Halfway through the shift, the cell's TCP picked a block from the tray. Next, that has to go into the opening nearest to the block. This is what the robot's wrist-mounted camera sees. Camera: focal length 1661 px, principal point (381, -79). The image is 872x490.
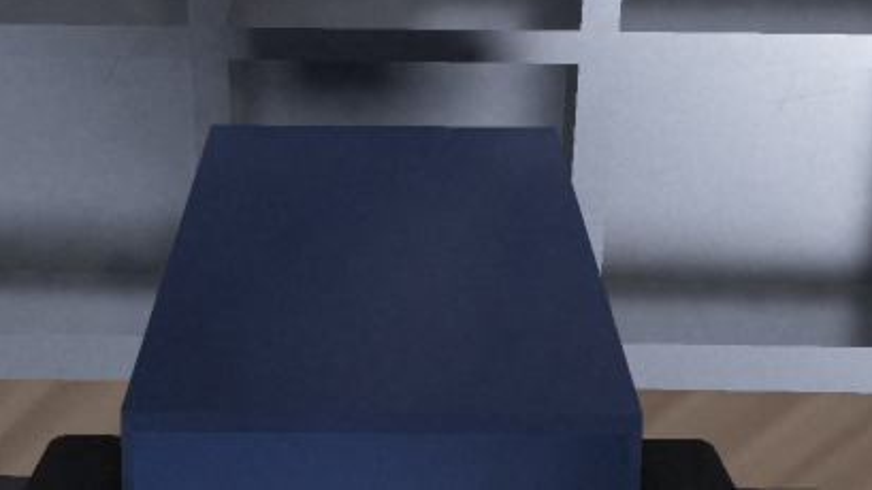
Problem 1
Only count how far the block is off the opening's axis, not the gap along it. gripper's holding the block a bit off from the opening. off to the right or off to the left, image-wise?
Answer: to the left
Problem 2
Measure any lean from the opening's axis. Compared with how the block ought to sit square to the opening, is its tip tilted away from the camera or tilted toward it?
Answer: Away from the camera
